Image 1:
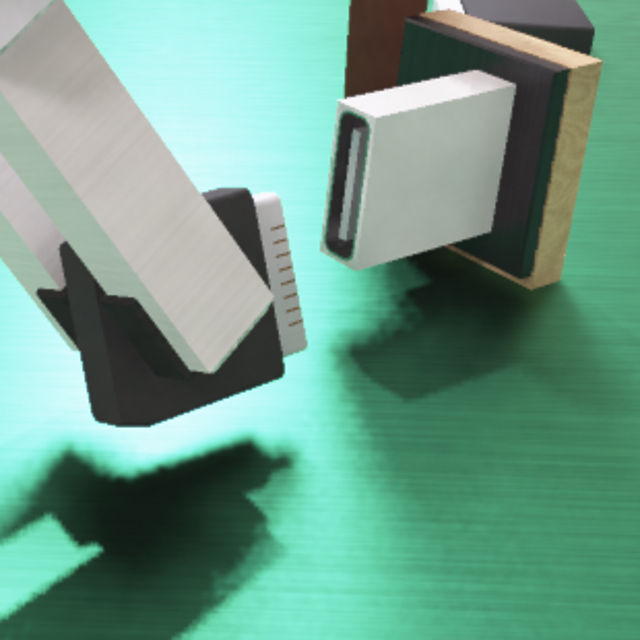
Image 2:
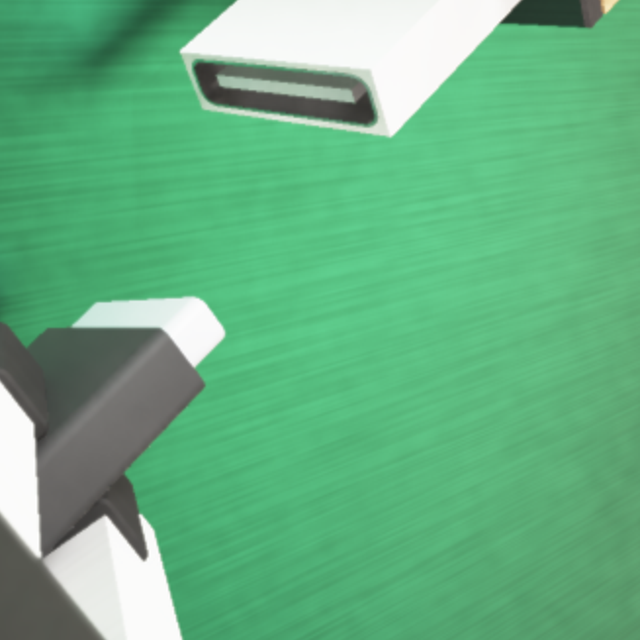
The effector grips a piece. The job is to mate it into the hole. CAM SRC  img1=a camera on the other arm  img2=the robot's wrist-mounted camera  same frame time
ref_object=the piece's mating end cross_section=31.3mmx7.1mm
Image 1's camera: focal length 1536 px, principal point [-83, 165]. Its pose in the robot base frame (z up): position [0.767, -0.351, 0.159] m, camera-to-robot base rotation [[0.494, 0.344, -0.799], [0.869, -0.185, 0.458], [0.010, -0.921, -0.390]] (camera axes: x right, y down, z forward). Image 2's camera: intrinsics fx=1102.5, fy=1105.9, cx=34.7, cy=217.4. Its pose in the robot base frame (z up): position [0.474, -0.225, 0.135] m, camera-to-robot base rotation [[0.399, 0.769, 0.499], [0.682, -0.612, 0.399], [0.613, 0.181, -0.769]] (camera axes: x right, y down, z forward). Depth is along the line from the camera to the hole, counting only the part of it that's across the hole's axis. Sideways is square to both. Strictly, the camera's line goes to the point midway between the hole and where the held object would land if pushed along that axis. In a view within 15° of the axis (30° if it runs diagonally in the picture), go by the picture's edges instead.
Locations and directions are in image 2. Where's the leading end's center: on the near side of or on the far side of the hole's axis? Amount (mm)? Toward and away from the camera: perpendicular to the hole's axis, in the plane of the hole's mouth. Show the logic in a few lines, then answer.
Image 2: leading end at [155, 317], hole at [278, 91]
Image 1: leading end at [283, 271], hole at [346, 186]
Let g be the gap along the axis, d the offset away from image 2's camera, and s the offset downward in image 2
s ≈ 10.8 mm
In image 2 it looks 34.7 mm out along the axis: 0.8 g + 0.6 d - 0.02 s = 34.7
In image 1 it looks 12.8 mm across the axis (down is positive): 0.99 d - 0.14 s = 12.8
Solving: g = 32.8 mm, d = 14.5 mm
Answer: 14.5 mm to the far side

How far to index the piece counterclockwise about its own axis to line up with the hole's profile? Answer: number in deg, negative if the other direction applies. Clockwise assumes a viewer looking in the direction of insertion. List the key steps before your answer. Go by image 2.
Across its leading end, its midline runs from [141, 299] to [169, 336]
Matched to the hole, that would run from [147, 300] to [164, 335]
So it's rolled about 22° counterclockwise
Answer: -22
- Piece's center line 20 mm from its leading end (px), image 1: [202, 298]
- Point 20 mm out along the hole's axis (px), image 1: [274, 205]
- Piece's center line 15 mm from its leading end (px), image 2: [85, 387]
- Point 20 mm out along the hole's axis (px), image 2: [192, 173]
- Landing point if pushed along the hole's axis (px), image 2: [289, 181]
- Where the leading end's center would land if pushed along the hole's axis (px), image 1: [406, 236]

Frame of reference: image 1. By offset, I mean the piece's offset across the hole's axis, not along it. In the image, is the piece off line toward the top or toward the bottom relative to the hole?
Toward the bottom
